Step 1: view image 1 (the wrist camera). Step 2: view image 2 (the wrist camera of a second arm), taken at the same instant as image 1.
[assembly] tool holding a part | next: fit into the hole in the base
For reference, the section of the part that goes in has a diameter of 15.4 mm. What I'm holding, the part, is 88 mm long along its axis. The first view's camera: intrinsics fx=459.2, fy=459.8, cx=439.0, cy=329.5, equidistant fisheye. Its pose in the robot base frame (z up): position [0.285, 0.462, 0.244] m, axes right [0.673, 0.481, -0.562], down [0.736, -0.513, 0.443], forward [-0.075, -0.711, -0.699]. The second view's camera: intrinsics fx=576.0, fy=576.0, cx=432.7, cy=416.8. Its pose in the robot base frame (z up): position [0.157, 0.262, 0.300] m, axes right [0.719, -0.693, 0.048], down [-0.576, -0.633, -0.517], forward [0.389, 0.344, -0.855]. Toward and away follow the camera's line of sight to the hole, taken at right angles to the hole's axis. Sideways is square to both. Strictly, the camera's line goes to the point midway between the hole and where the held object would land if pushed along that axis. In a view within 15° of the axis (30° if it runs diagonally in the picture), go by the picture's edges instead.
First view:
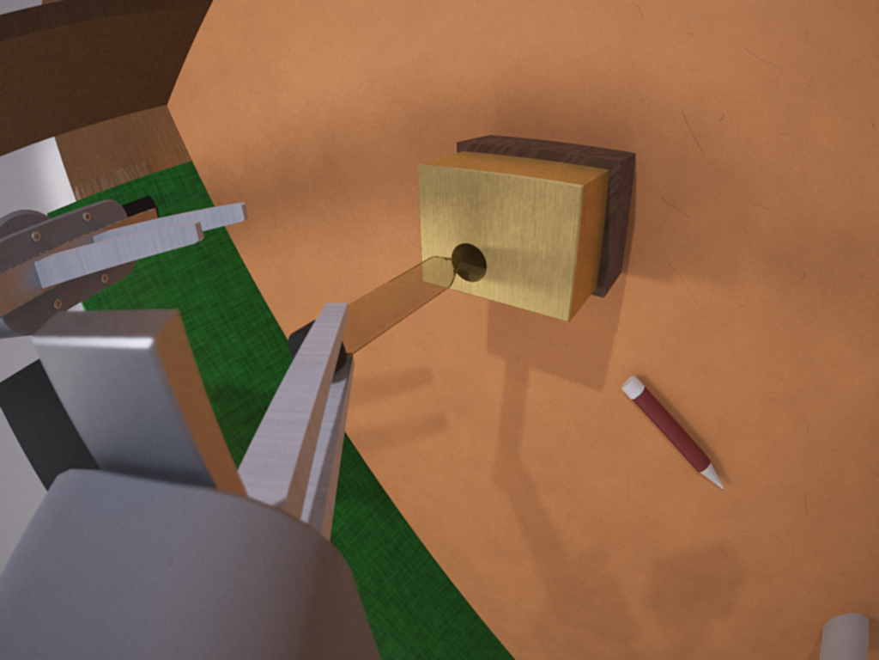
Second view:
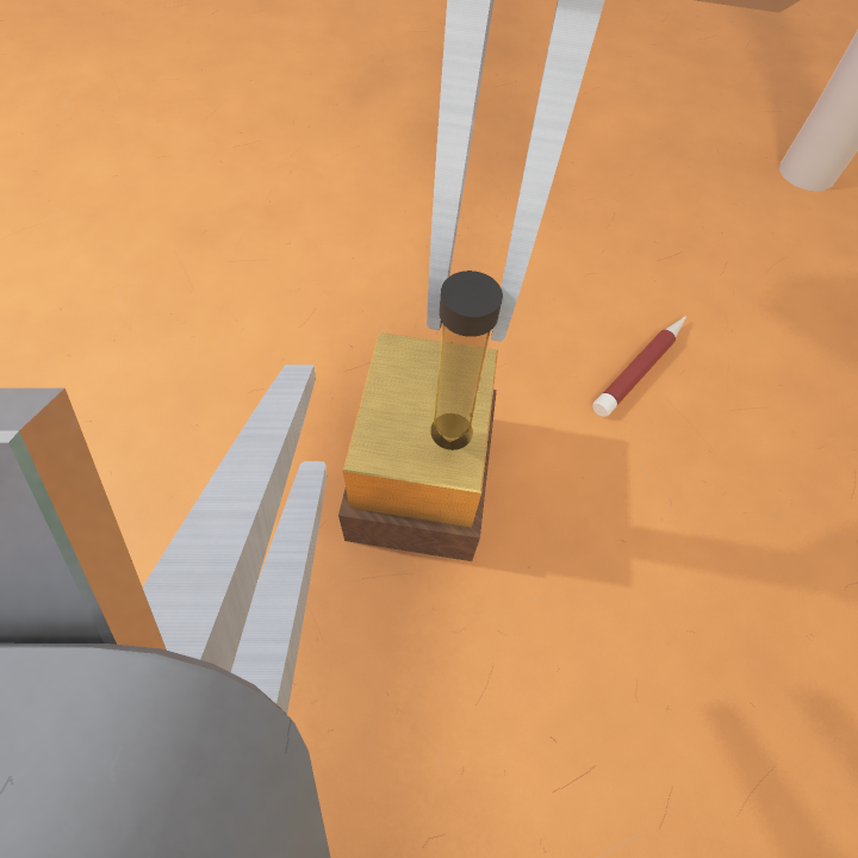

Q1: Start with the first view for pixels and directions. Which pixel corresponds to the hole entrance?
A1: [468, 262]
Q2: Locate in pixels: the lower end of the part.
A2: [456, 262]
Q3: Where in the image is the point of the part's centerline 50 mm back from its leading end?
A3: [383, 307]
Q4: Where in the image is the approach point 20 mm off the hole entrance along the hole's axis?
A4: [443, 279]
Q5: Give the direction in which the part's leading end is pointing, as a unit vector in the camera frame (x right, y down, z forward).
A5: [0.56, -0.44, 0.70]
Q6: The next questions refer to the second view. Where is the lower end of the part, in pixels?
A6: [450, 438]
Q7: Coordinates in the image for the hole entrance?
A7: [451, 431]
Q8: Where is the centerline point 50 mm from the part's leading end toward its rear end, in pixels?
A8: [460, 369]
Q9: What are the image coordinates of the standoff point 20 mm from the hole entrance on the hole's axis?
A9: [455, 406]
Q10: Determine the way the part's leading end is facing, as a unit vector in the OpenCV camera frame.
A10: [-0.05, 0.52, 0.85]
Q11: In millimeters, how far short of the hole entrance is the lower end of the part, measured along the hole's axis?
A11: 3 mm
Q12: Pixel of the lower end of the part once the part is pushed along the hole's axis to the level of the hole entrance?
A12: [449, 441]
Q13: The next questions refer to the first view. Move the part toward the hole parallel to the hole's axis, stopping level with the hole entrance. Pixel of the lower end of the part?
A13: [459, 260]
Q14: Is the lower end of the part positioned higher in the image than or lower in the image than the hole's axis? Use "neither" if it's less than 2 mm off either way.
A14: Higher
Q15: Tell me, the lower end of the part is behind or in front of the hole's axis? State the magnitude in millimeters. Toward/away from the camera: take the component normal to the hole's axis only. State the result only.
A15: Behind, 4 mm
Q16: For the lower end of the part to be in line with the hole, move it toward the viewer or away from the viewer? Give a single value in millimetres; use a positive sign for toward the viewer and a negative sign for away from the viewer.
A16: 4
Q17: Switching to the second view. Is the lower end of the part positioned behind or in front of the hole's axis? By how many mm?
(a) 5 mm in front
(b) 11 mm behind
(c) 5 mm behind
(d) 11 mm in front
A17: a
